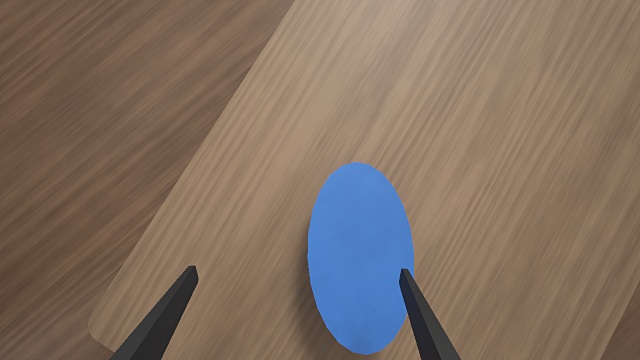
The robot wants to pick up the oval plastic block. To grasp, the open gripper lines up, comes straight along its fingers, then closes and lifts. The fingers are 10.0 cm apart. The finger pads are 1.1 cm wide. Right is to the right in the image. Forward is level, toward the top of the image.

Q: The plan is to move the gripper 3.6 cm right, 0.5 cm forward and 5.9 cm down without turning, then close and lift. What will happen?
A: It's held firmly, and lifts cleanly.

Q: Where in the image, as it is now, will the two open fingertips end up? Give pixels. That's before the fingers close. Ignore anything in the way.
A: (285, 243) and (425, 244)
